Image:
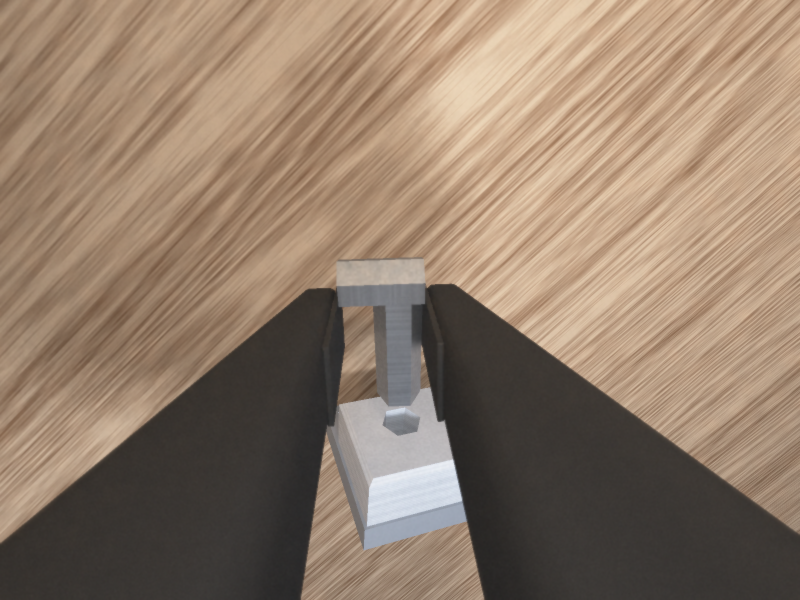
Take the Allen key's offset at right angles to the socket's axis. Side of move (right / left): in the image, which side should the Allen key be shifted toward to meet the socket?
Right

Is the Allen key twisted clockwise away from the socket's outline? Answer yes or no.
Yes

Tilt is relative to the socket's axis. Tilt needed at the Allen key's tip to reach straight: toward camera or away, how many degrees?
Toward, 7°

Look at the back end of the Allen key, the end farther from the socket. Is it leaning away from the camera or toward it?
Toward it

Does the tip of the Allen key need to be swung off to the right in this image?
No.

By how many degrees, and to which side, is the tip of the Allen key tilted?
4° to the right

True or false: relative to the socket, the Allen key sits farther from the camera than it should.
False

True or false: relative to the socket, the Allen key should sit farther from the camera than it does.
True

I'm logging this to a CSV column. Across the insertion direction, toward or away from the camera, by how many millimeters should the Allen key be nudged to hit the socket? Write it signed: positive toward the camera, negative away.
-7
